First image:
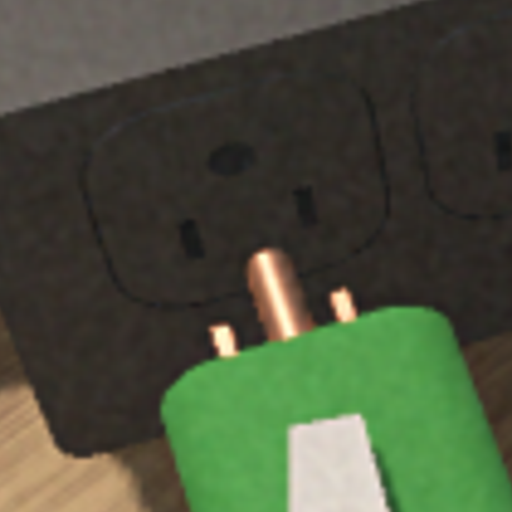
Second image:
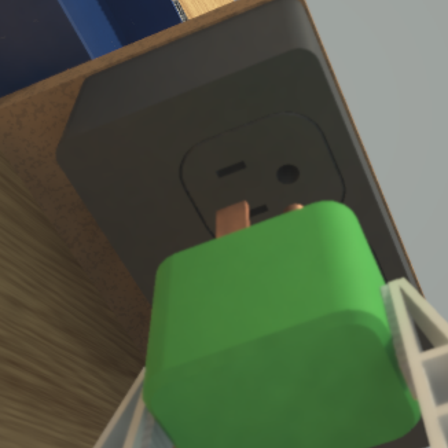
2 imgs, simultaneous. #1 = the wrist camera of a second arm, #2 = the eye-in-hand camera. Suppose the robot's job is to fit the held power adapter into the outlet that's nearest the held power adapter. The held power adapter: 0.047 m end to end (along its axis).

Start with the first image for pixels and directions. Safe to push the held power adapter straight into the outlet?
Yes. It's lined up and straight, so slide it straight in.
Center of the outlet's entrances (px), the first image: [241, 194]
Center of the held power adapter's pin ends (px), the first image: [276, 296]
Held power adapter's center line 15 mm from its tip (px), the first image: [314, 408]
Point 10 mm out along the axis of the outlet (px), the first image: [265, 264]
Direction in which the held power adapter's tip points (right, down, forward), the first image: [-0.37, -0.78, 0.51]
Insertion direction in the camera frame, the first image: [-0.36, -0.78, 0.52]
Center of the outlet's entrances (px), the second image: [263, 183]
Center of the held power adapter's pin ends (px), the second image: [267, 222]
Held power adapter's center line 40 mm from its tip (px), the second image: [282, 375]
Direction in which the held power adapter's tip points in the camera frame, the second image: [-0.05, -0.47, 0.88]
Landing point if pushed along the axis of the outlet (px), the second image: [263, 183]
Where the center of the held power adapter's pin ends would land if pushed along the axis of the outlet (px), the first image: [240, 193]
